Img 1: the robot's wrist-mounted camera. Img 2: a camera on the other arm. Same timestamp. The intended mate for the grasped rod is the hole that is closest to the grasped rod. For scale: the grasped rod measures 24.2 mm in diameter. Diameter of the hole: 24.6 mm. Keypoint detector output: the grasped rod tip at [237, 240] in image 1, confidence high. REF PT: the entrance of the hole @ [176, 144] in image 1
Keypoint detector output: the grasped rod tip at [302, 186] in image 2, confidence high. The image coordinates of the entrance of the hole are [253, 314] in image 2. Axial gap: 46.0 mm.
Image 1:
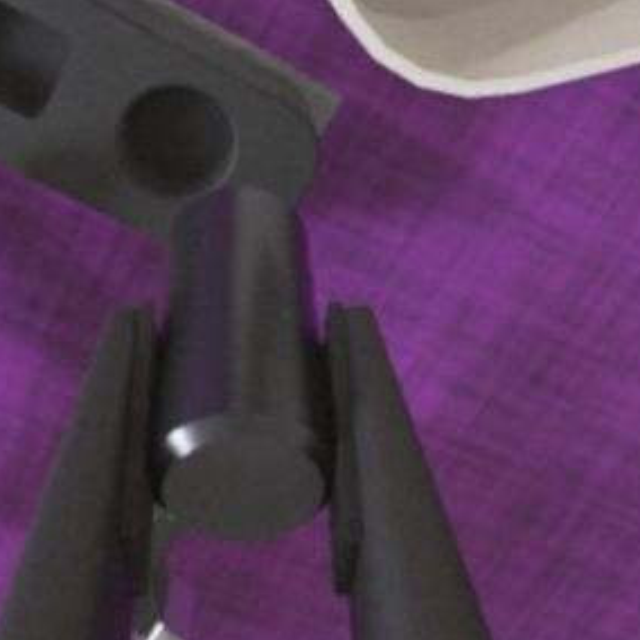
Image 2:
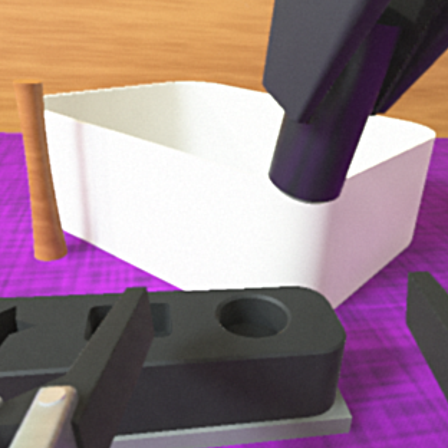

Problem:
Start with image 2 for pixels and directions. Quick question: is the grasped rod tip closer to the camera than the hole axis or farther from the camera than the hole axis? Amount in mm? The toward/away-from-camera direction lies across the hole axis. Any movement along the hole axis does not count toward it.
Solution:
farther, 6 mm
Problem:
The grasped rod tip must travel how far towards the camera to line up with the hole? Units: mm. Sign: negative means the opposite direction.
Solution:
+6
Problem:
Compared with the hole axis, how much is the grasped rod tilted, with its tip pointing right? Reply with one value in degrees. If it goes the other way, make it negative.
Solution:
-10
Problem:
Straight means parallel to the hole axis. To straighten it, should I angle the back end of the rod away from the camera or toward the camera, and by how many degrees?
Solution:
Away from the camera, 9 degrees
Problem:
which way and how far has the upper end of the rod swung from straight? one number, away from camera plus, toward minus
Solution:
-9°
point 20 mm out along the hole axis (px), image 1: [170, 172]
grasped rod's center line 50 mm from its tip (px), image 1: [242, 462]
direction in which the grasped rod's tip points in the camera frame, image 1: [-0.02, -0.61, 0.79]
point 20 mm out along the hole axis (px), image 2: [257, 264]
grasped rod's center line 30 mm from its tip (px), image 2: [331, 96]
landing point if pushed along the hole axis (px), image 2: [288, 307]
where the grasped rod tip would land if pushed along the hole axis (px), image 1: [238, 161]
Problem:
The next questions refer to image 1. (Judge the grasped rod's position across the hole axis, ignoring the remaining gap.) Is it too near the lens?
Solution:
No
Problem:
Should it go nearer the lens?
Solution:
Yes
